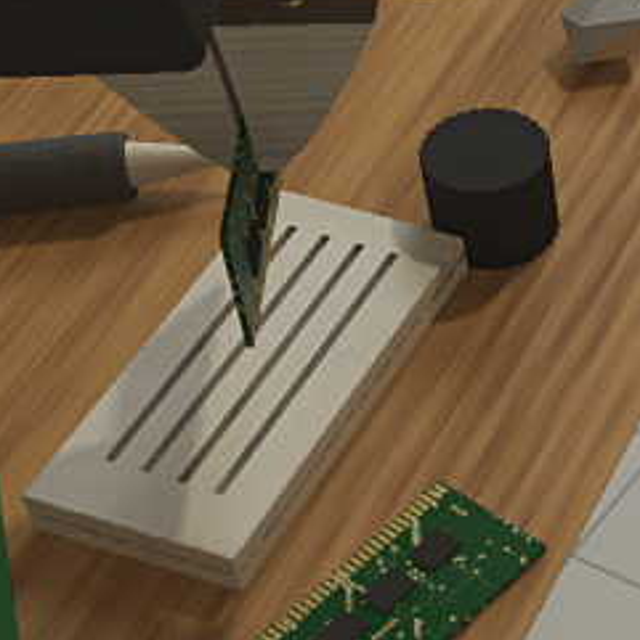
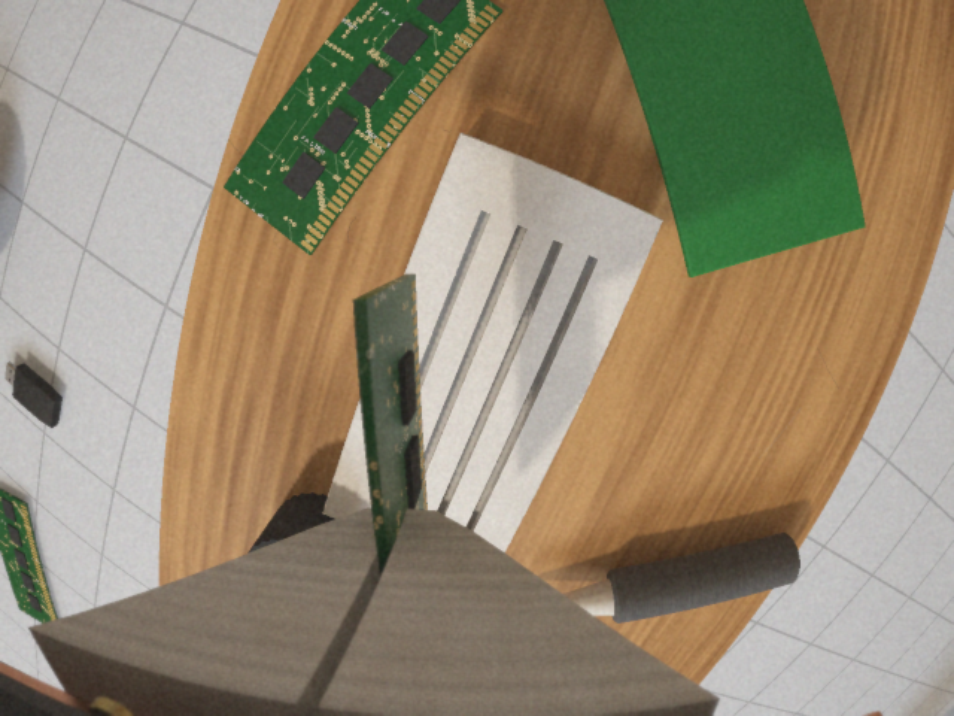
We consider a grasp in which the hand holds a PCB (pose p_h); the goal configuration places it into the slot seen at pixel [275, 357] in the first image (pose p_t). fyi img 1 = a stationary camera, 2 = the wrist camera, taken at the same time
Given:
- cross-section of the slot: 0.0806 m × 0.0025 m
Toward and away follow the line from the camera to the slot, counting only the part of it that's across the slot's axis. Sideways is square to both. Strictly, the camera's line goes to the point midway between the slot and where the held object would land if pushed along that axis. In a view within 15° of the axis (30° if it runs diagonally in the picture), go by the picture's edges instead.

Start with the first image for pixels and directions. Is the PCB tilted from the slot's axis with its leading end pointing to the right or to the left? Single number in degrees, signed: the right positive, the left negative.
-1.1

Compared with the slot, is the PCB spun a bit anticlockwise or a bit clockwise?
anticlockwise

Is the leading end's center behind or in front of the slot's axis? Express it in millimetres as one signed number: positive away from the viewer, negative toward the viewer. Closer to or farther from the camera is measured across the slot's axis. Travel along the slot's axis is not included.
8

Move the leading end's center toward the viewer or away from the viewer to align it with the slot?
Toward

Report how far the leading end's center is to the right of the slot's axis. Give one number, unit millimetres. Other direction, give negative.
7

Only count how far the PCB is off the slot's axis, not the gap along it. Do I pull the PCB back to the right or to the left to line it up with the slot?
left
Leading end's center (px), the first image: [272, 216]
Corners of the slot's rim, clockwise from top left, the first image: [354, 245], [363, 248], [188, 481], [178, 478]
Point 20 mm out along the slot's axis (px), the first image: [258, 294]
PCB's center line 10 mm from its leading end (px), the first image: [265, 182]
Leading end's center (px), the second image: [422, 487]
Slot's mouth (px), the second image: [457, 382]
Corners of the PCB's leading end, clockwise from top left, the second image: [406, 284], [416, 283], [437, 633], [430, 633]
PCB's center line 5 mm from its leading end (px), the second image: [418, 500]
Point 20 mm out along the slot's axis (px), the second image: [451, 412]
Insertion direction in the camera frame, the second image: [0.03, -0.25, 0.97]
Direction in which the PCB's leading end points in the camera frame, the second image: [0.05, -0.23, 0.97]
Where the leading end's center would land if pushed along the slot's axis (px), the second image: [440, 420]
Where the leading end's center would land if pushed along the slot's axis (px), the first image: [301, 326]
